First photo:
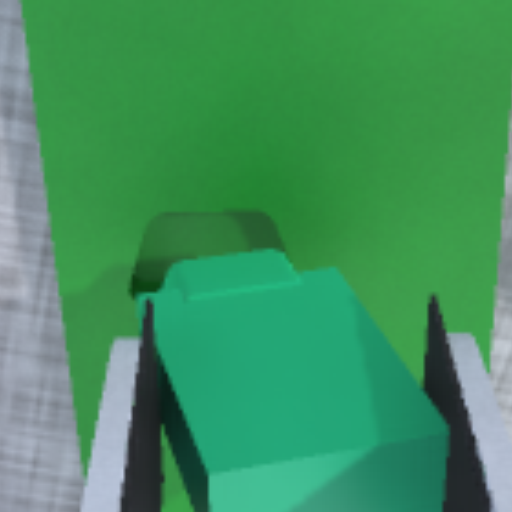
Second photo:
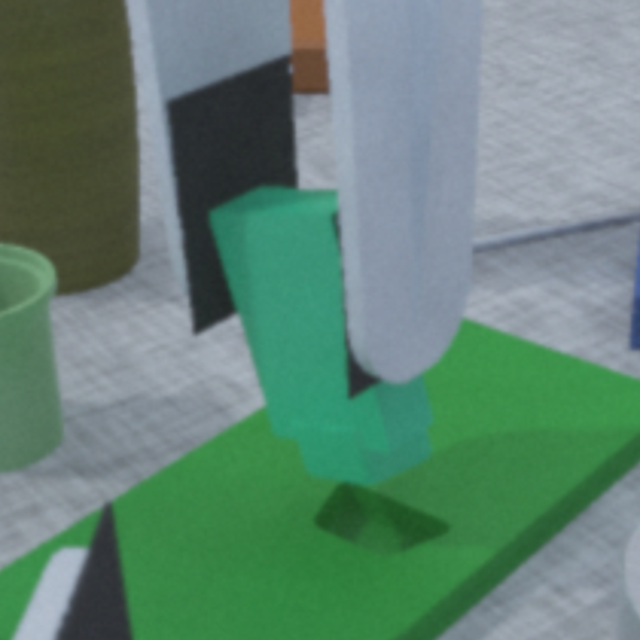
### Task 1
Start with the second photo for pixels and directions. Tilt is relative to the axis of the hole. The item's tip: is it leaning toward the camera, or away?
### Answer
toward
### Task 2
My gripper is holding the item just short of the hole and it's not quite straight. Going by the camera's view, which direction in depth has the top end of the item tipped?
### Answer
Away from the camera
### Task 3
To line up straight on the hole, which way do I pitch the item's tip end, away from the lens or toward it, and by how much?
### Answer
Away from the lens, 9°
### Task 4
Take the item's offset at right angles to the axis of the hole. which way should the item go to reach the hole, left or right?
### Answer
right
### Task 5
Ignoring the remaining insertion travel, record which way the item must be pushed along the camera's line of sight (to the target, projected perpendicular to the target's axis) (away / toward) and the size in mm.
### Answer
Toward, 1.2 mm
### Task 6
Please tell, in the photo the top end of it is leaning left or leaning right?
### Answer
left
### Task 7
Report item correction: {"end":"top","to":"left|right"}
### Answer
{"end":"top","to":"right"}
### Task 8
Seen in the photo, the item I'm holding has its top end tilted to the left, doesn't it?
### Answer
Yes
